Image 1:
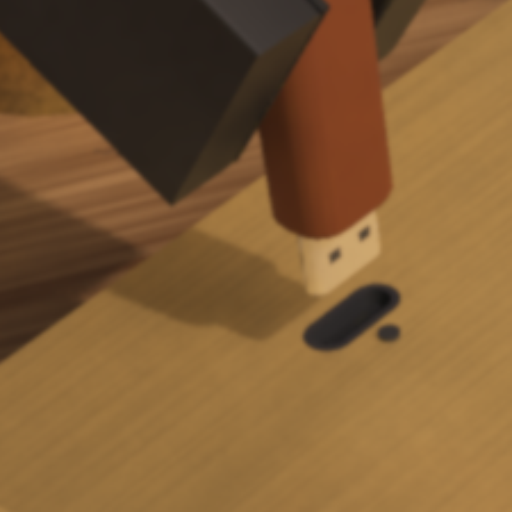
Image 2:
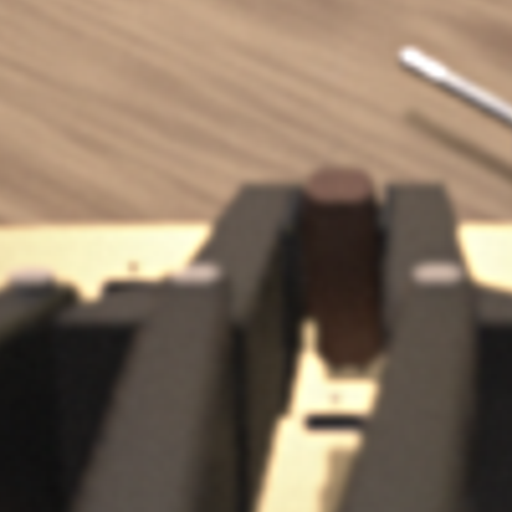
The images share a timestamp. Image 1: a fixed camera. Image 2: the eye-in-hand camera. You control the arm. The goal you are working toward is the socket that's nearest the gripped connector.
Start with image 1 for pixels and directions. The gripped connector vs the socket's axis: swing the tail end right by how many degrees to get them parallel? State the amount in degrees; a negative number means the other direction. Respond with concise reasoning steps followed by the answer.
Tip at (343, 270)
20 mm back along its center line: (315, 72)
If it were straight, that would be at (315, 72)
The difference has a component of 0.0 px left
At about 12.55 px/mm, that's 0.0 / 12.55 = 0.0 mm
Its tail end leans asin(0.0 / 20) = 0° that way
Answer: 0

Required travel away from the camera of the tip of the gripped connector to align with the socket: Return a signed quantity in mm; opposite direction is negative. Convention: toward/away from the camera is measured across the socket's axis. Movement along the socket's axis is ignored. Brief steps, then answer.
Image 1: tip at (343, 270), socket at (352, 317)
Image 2: tip at (350, 377), socket at (334, 422)
Let g be the gap along the axis, d the offset away from image 1's camera, and s the offset to the right in image 1
s ≈ -0.2 mm
In image 1 it looks 4.0 mm out along the axis: 0.79 g + 0.62 d = 4.0
In image 2 it looks 6.1 mm out along the axis: 0.56 g - 0.55 d + 0.62 s = 6.1
Solving: g = 7.8 mm, d = -3.4 mm
Answer: +3.4

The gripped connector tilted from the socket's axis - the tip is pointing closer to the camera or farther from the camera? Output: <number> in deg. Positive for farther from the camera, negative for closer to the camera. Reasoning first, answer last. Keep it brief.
If it were straight, the gripped connector would be seen about 53° from end-on
It's seen about 53° from end-on
Its tail end leans 53 - 53 = 0°
Answer: 0

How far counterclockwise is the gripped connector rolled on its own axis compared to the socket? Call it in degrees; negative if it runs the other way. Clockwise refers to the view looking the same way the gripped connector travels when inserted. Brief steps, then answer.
Across its tip, its midline runs from (310, 295) to (375, 246)
Matched to the socket, that would run from (310, 295) to (375, 246)
So it's rolled about 0°
Answer: 0
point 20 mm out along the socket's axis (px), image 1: (325, 127)
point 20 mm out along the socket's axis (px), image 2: (328, 339)
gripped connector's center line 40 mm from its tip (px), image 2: (339, 187)
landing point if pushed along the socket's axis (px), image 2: (351, 408)
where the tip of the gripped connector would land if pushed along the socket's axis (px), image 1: (353, 342)

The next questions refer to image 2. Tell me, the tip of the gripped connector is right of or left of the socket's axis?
right

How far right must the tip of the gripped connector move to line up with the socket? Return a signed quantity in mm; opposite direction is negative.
-2.7
